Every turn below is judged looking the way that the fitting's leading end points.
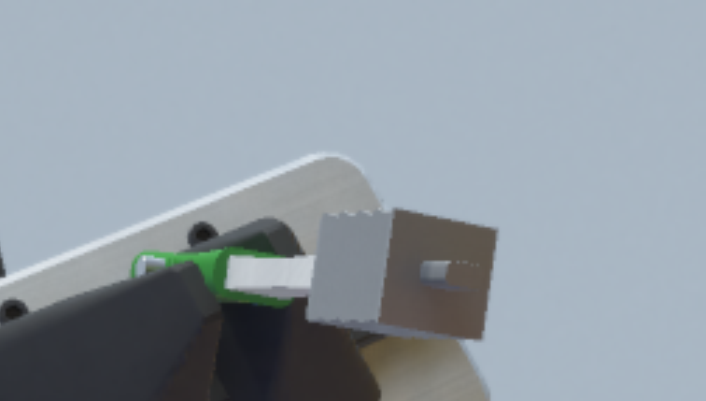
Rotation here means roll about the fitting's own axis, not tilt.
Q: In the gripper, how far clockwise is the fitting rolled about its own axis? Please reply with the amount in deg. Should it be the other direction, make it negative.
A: -30.6
